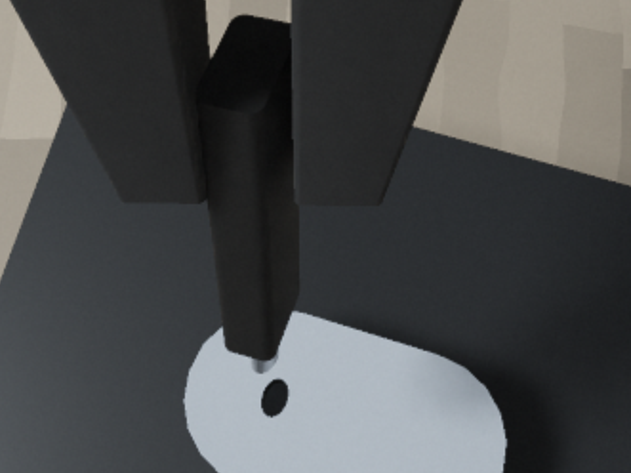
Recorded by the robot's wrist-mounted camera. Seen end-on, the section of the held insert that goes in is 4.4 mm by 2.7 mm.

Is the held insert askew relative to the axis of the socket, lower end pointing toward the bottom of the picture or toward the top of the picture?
Down
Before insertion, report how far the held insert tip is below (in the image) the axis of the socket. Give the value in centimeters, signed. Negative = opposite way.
-0.13
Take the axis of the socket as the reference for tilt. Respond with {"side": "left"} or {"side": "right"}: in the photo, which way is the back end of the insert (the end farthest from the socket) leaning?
{"side": "right"}
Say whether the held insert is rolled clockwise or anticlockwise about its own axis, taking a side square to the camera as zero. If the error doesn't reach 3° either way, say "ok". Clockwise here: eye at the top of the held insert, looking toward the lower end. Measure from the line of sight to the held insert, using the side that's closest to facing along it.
Clockwise
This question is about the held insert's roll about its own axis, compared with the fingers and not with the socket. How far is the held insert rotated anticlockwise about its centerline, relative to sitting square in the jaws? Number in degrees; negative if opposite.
-15.9
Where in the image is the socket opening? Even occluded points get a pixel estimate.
(274, 397)
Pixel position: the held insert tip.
(264, 355)
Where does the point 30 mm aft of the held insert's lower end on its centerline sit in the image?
(252, 147)
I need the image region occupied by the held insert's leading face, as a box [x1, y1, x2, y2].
[250, 337, 279, 374]
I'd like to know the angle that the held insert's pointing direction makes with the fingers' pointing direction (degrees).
0.0°
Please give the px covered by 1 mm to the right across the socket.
8.3
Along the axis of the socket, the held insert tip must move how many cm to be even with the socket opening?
Hard to tell from nearly end-on: roughly 2.10 to 3.50 cm. A look from the side would help.
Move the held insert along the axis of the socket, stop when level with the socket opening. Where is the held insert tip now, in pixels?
(277, 387)
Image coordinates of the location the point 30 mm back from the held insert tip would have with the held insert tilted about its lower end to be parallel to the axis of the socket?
(237, 289)
